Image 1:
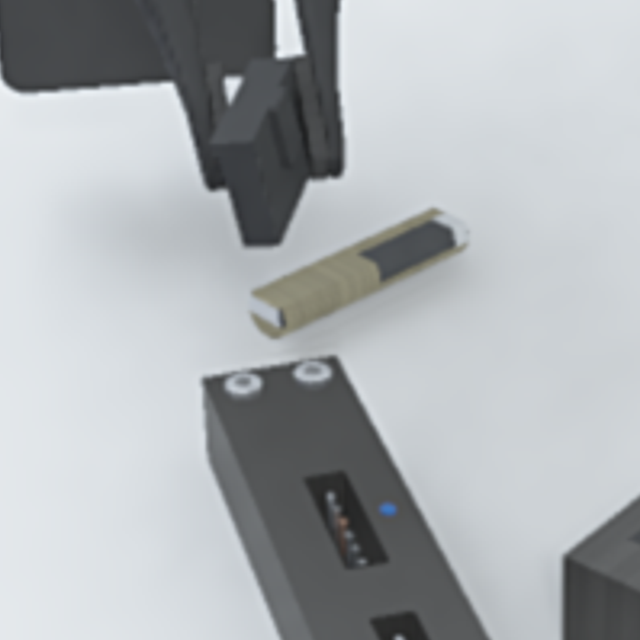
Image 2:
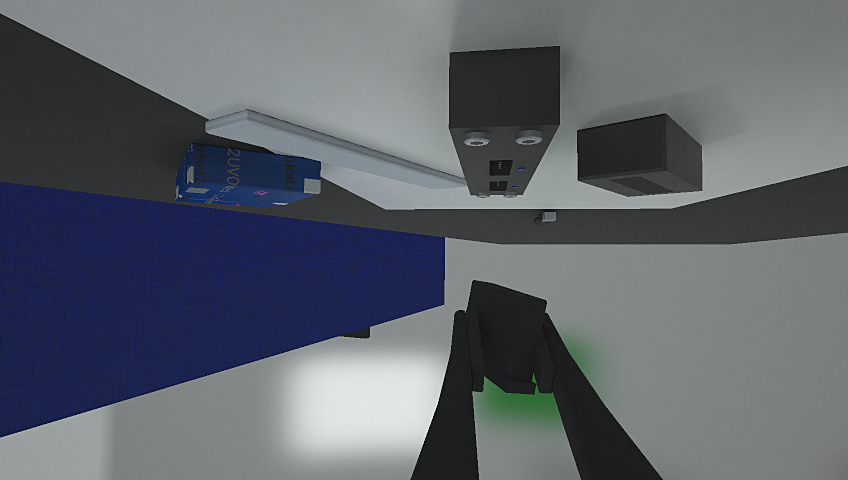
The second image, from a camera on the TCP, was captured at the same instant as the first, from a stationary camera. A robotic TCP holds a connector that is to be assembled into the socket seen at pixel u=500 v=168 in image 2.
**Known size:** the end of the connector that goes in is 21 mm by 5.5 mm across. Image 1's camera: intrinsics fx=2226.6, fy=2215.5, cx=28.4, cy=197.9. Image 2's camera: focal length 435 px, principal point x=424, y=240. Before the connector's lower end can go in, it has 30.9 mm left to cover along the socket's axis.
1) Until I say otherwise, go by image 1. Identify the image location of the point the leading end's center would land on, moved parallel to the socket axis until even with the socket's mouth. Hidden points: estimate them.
x=290, y=394
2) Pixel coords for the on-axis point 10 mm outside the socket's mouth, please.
x=342, y=455
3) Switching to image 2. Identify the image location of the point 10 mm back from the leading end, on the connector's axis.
x=496, y=337
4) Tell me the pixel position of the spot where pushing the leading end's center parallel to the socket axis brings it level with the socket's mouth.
x=506, y=138
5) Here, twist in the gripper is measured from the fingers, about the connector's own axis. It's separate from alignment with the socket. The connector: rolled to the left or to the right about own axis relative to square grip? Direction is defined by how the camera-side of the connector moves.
right
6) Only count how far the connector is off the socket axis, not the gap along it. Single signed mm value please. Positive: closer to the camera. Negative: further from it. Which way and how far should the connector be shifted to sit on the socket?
-31.0
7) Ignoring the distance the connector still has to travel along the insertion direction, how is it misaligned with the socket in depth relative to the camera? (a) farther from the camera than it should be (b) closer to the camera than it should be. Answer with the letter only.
b
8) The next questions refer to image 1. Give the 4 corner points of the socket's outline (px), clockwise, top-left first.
x=302, y=477, x=344, y=470, x=391, y=562, x=345, y=570
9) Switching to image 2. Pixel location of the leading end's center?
x=506, y=288
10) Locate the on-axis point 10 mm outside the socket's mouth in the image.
x=500, y=204
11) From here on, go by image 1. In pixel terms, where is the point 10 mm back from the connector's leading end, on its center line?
x=264, y=144
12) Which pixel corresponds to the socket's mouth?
x=345, y=518
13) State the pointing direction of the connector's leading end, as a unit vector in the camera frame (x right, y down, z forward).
[0.28, 0.84, 0.47]
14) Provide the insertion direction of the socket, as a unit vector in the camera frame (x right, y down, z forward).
[0.10, 0.88, 0.46]
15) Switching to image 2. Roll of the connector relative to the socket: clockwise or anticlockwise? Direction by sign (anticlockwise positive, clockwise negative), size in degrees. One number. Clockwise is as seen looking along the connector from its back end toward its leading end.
-29
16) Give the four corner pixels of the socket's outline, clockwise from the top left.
x=489, y=160, x=513, y=159, x=509, y=175, x=489, y=175
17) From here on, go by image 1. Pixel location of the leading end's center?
x=280, y=206
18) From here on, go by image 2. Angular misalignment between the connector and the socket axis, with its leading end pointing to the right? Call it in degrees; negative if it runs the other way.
11
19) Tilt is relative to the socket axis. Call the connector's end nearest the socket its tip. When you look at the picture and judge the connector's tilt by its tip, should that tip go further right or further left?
The tip should go further left.
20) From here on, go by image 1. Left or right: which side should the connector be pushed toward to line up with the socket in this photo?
right
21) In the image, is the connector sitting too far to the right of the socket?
No
